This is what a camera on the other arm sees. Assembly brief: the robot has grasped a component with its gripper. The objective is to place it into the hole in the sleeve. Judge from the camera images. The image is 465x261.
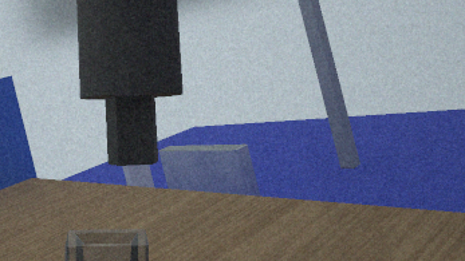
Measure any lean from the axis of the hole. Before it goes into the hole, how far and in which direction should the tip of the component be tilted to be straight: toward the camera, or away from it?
6.9° away from the camera

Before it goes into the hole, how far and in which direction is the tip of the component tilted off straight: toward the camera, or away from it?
6.9° toward the camera

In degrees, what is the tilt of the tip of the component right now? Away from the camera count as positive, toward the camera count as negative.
-6.9°

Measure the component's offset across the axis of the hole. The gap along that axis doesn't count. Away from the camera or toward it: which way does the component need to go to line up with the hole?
toward

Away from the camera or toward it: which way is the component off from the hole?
away

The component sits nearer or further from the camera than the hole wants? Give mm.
Further, 7.1 mm.

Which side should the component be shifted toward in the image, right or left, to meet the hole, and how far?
Left, 5.9 mm

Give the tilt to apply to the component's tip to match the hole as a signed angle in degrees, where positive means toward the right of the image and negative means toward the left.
-1.9°

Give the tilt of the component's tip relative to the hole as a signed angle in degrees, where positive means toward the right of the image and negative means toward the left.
+1.9°

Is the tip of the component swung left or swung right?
It's swung right.
